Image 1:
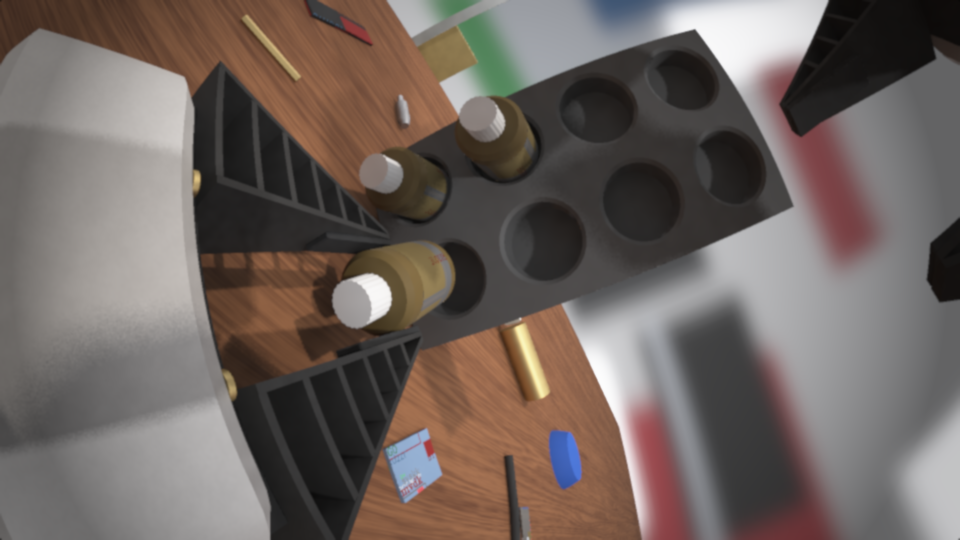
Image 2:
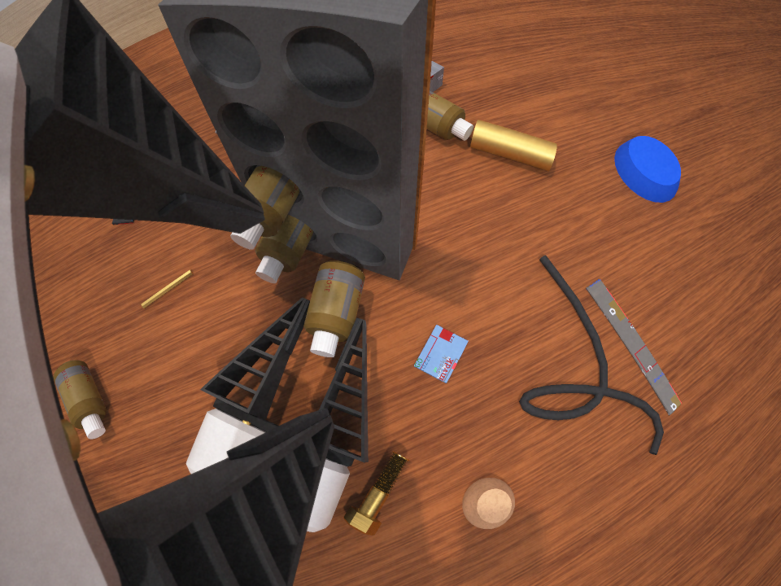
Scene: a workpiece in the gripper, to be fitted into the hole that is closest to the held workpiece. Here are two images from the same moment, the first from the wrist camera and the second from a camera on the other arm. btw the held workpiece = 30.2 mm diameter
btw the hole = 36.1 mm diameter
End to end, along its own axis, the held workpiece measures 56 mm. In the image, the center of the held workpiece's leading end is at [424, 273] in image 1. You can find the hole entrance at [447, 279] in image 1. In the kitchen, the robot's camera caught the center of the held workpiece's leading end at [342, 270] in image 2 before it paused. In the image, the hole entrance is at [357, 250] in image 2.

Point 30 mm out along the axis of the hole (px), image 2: [339, 290]
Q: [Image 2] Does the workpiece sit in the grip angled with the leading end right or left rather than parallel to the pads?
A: Left
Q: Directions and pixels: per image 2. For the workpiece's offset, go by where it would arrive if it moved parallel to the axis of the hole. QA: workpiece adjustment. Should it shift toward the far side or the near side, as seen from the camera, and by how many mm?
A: Near side, 4.2 mm
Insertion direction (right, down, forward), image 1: [0.31, 0.00, 0.95]
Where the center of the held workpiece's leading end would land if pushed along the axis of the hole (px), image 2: [351, 250]
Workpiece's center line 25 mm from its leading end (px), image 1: [398, 284]
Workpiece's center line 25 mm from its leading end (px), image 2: [333, 306]
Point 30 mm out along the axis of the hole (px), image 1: [417, 280]
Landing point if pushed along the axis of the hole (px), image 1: [438, 273]
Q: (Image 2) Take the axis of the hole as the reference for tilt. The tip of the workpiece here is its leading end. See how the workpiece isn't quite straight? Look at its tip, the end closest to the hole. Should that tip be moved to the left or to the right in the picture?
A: Right
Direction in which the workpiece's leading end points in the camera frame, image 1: [0.25, -0.16, 0.96]
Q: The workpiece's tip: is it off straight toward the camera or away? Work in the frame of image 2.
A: Away, by 2.7°.
